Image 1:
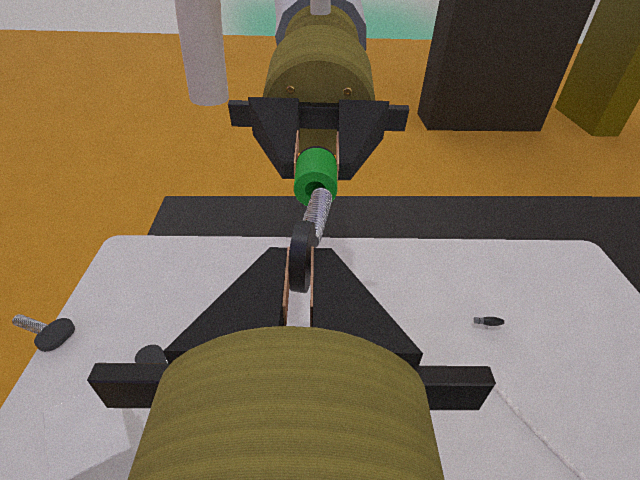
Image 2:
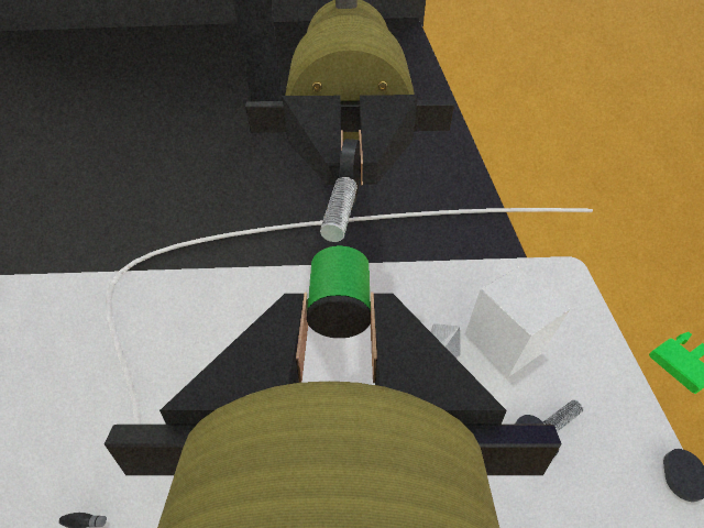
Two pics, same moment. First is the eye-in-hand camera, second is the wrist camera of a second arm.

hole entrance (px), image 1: [315, 190]
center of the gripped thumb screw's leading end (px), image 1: [322, 196]
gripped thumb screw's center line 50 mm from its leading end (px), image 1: [298, 272]
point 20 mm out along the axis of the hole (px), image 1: [314, 215]
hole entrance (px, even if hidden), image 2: [340, 265]
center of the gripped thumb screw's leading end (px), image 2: [332, 233]
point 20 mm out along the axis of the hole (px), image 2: [341, 230]
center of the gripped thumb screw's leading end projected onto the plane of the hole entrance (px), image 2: [330, 256]
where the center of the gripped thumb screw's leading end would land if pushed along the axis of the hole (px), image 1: [322, 181]
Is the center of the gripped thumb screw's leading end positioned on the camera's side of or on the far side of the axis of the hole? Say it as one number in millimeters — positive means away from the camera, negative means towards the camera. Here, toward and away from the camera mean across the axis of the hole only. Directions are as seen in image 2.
-5
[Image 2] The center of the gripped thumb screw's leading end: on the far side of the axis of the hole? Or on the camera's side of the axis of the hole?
camera's side
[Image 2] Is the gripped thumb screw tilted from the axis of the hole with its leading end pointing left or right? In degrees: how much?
left, 10°
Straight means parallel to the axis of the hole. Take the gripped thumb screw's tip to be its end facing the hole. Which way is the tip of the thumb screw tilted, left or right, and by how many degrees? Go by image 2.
Left, 10 degrees
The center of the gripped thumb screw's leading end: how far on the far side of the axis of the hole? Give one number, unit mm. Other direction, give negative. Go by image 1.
-5
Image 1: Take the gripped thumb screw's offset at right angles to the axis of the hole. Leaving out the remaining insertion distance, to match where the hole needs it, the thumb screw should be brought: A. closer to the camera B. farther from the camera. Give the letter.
B
